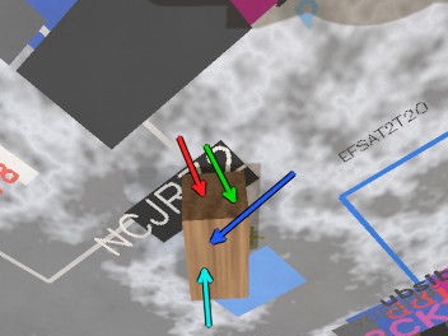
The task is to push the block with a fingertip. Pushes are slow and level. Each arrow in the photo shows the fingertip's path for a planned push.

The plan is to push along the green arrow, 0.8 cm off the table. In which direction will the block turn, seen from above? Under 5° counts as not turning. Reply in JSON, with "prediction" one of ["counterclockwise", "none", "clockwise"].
{"prediction": "clockwise"}
